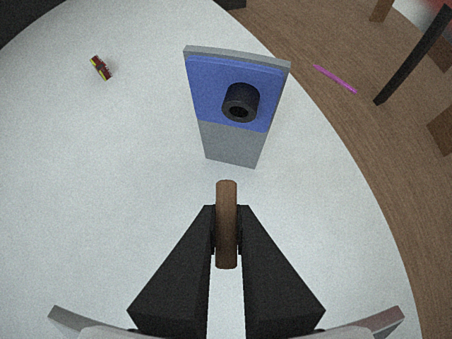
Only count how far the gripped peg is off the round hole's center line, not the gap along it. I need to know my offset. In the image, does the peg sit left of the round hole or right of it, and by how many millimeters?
Right of it, 3 mm

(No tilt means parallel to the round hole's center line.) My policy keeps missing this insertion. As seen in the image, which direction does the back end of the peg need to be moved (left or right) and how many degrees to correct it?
Left, 14 degrees

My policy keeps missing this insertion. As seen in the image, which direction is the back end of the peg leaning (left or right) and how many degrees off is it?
Right, 14 degrees

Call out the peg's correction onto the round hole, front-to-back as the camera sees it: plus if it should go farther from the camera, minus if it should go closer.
-2 mm
